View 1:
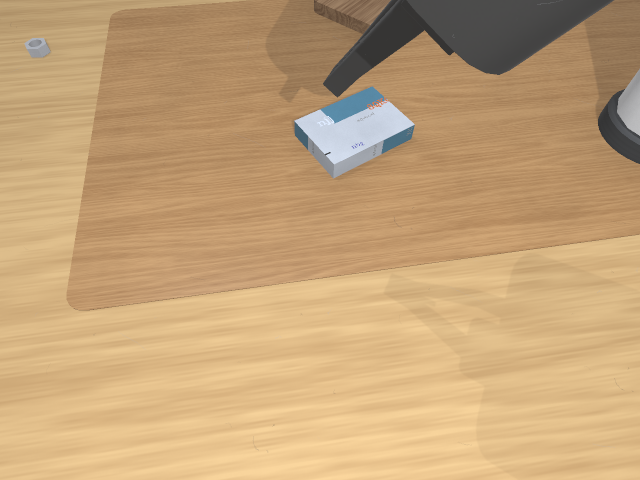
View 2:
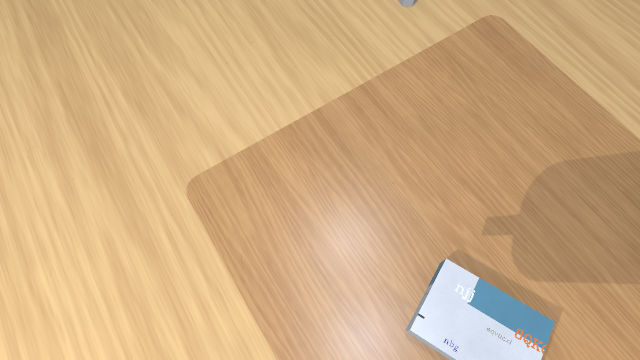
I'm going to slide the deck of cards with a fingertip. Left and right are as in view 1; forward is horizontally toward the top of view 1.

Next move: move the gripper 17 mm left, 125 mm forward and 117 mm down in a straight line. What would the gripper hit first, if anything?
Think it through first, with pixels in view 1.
Path of the gripper's tip: (336, 81) to (307, 101)
Height above the table: 148 mm to 32 mm
Nothing is in the way.
Answer: Nothing
